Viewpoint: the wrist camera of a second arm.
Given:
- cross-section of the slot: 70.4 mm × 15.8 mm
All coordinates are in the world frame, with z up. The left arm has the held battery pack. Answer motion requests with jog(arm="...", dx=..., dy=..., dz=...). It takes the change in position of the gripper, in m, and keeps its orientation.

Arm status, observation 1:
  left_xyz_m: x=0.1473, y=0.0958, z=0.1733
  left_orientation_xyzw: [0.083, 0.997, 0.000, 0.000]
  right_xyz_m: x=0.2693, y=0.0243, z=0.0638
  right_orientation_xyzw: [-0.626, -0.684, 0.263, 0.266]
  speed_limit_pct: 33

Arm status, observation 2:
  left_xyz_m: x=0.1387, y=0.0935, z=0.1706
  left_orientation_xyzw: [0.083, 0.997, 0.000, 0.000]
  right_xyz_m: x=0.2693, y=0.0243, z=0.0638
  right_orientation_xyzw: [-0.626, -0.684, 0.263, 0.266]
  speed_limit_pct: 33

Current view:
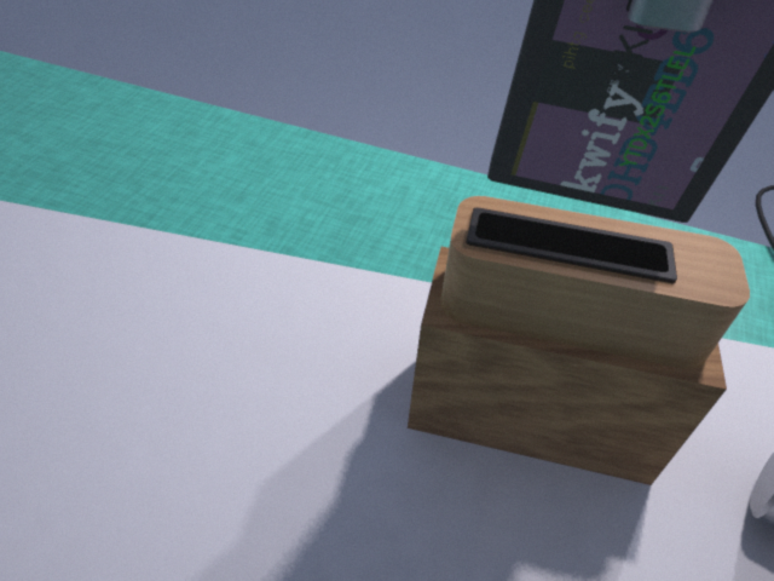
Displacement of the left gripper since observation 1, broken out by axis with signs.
x=-0.0086, y=-0.0023, z=-0.0027
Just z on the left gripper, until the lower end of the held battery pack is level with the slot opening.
jog(arm="left", dx=0.0000, dy=0.0000, dz=-0.0222)
